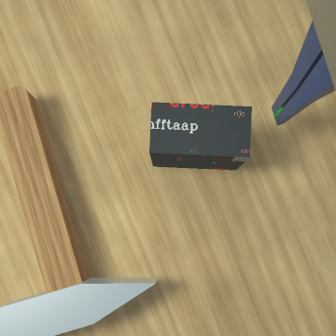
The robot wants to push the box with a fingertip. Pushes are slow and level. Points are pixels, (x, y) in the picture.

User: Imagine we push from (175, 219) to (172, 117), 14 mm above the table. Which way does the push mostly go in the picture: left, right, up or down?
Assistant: up

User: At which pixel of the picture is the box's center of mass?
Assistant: (197, 139)

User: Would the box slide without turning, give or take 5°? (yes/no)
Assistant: no
